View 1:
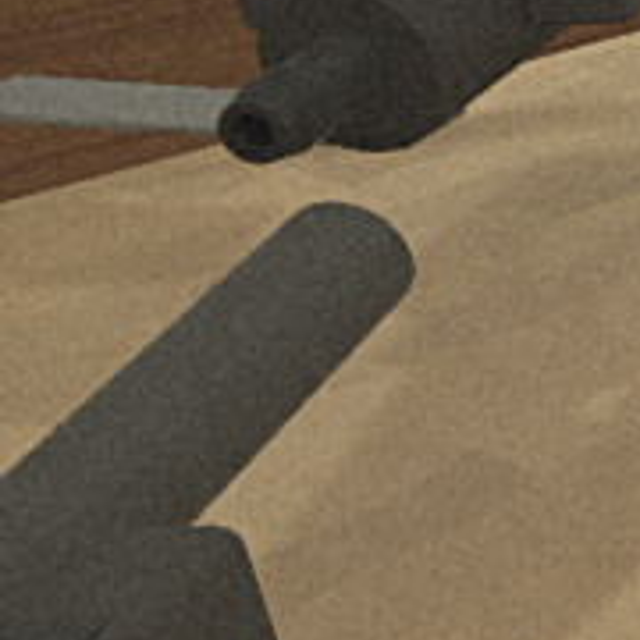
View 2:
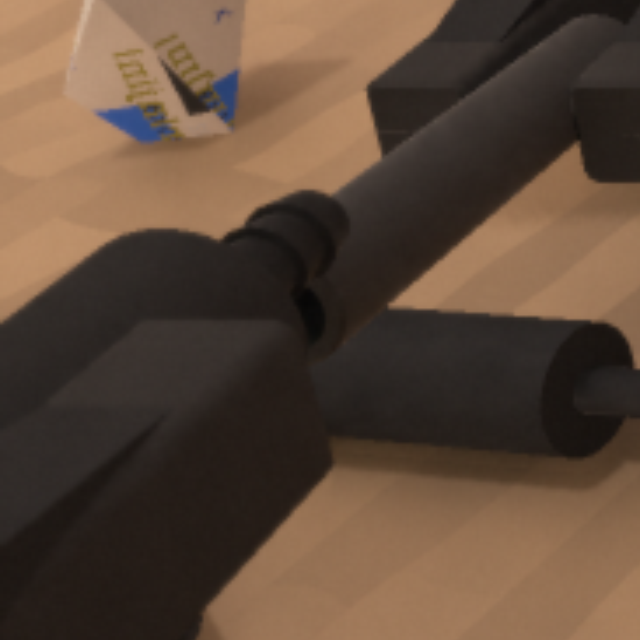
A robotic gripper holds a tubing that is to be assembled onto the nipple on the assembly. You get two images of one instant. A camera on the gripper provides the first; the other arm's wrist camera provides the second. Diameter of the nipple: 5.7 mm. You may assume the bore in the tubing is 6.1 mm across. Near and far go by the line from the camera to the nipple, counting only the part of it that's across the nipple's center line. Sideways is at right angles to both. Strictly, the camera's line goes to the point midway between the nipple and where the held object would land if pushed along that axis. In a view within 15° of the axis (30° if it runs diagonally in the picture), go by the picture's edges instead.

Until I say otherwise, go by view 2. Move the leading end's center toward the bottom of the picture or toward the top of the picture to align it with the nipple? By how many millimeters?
Up, 2.9 mm
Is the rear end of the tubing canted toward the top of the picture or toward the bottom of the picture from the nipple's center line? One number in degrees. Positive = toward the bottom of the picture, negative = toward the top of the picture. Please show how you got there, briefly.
Leading end at x=279, y=313
30 mm back along its center line: x=501, y=137
If it were straight, that would be at x=496, y=111
The difference has a component of 22.4 px toward the bottom of the picture
At about 12.67 px/mm, that's 22.4 / 12.67 = 1.8 mm
Its rear end leans asin(1.8 / 30) = 3° that way, so its leading end points toward the top of the picture
Final answer: 3
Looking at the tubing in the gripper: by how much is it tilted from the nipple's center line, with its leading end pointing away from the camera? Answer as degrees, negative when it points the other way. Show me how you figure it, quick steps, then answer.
Leading end at x=279, y=313
30 mm back along its center line: x=501, y=137
If it were straight, that would be at x=496, y=111
The difference has a component of 15.8 px further from the camera
At about 10.43 px/mm, that's 15.8 / 10.43 = 1.5 mm
Its rear end leans asin(1.5 / 30) = 3° that way, so its leading end points nearer to the camera
Final answer: -3
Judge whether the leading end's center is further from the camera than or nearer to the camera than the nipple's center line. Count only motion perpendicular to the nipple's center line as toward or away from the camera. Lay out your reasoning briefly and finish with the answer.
View 2: leading end at x=279, y=313, nipple at x=315, y=219
View 1: leading end at x=350, y=255, nipple at x=252, y=133
Let g be the gap along the axis, d the offset away from view 2's camera, and s the offset downward in view 2
s ≈ 2.9 mm
In view 2 it looks -5.7 mm out along the axis: 0.68 g - 0.74 d + 0.01 s = -5.7
In view 1 it looks 9.7 mm across the axis (down is positive): 0.94 d + 0.35 s = 9.7
Solving: g = 1.6 mm, d = 9.2 mm
Final answer: Further
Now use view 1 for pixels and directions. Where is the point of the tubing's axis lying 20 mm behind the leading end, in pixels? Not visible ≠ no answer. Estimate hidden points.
x=169, y=432
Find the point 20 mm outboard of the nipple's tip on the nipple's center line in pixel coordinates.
x=42, y=269
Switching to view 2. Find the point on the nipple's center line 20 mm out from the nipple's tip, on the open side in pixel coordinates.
x=469, y=84
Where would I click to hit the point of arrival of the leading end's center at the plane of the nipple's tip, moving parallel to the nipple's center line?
x=264, y=327
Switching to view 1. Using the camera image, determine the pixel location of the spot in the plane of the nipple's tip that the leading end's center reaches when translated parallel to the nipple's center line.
x=364, y=243
